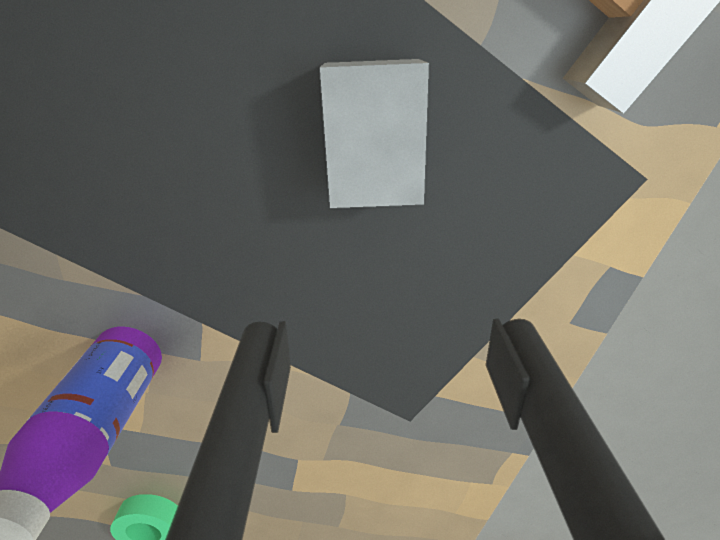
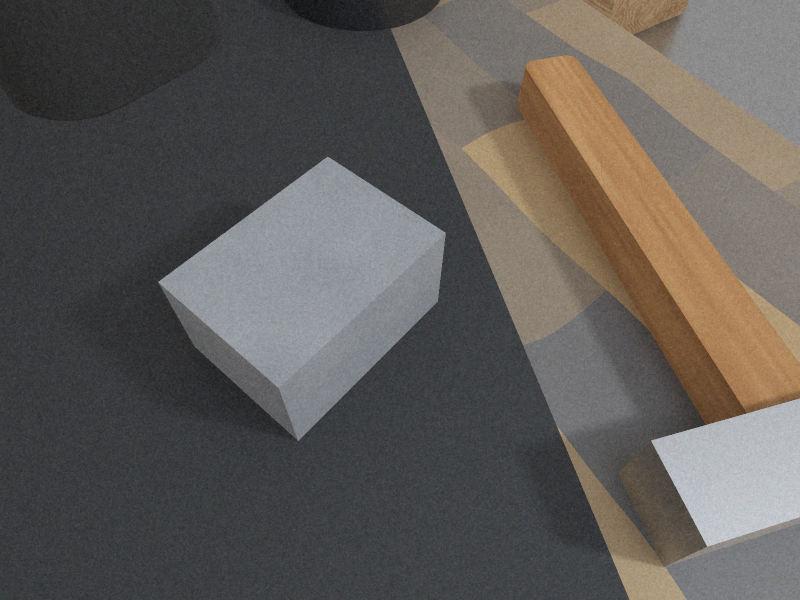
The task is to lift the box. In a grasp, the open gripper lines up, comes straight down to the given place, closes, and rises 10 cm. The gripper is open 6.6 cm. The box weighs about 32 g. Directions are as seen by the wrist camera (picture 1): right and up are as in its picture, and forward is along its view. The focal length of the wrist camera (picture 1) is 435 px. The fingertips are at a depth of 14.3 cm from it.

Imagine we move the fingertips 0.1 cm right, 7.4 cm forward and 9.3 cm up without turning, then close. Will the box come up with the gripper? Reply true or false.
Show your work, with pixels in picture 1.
Open fingertips: (314, 132) and (446, 131)
Their height above the table: 3.3 cm
Way in: clear.
The fingers overlap it by 0.5 cm from their tips.
Width at the pads: 4.9 cm
Once gripped, the pads press on it head-on.
Weight: about 32 g
Center of mass: (374, 133), 0.4 cm horizontally from the middle of where it's gripped
The pads can hold that.
Answer: true
